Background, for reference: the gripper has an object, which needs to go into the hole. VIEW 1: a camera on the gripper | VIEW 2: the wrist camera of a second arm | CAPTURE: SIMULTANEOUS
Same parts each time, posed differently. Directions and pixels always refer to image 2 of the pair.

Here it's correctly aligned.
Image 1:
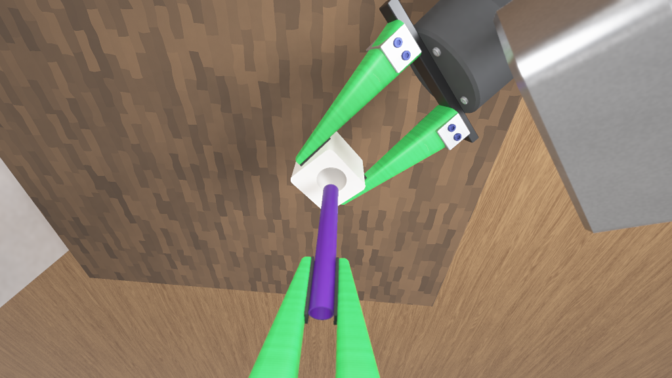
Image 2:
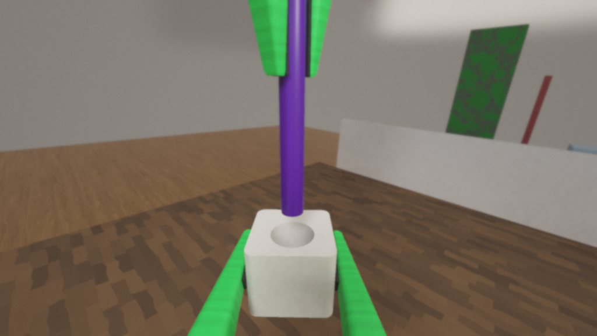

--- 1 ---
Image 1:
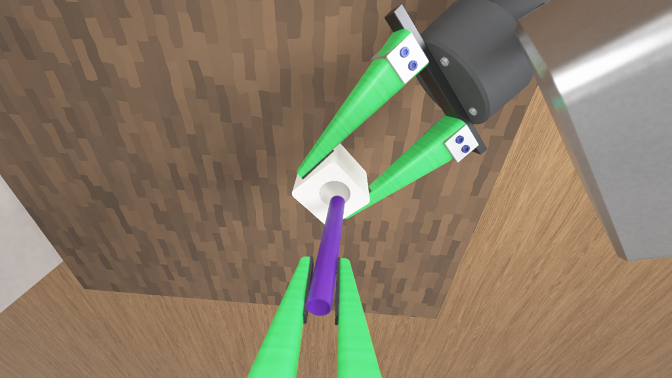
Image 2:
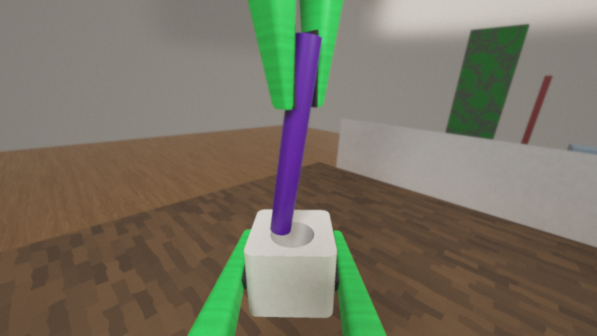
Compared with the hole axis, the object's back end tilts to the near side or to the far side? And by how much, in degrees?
3° to the near side
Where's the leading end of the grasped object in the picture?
[280, 228]
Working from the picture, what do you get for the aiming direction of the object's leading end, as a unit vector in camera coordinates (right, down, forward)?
[-0.15, 0.92, 0.35]

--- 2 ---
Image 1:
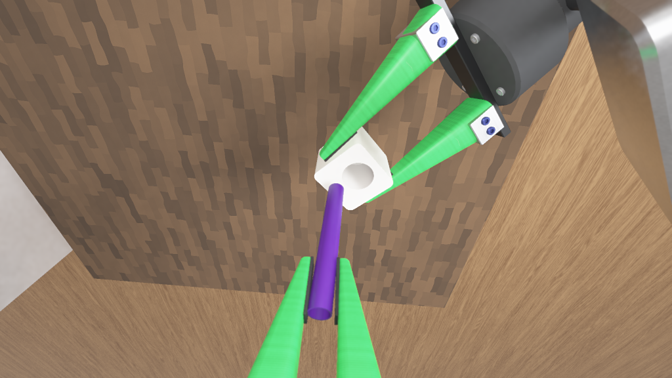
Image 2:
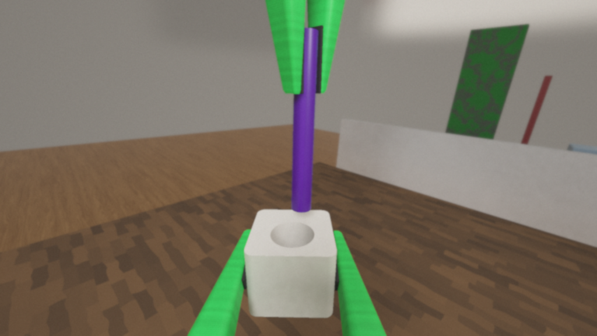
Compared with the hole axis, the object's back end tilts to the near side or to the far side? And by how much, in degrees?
3° to the far side
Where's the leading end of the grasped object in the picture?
[301, 208]
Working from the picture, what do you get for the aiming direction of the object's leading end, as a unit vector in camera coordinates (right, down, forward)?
[-0.02, 0.96, 0.27]

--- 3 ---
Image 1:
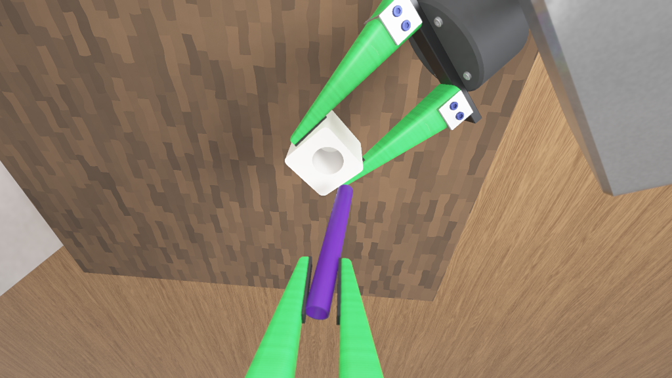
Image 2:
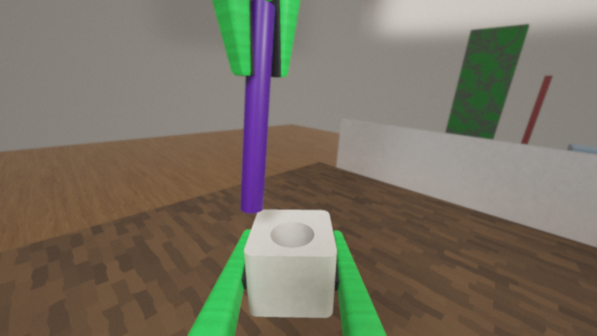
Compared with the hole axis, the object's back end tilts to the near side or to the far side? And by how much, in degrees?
6° to the far side
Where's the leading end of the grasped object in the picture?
[251, 208]
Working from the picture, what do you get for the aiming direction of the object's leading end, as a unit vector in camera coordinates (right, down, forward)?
[-0.09, 0.97, 0.22]

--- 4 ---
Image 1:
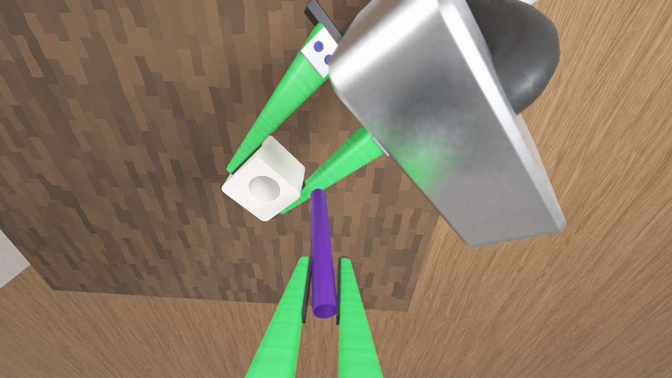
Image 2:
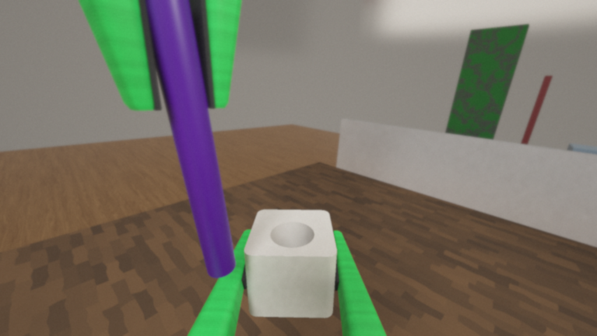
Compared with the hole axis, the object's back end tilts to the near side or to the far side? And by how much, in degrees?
6° to the near side
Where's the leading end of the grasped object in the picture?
[221, 266]
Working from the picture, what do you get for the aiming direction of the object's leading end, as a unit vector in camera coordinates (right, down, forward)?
[0.02, 0.91, 0.42]
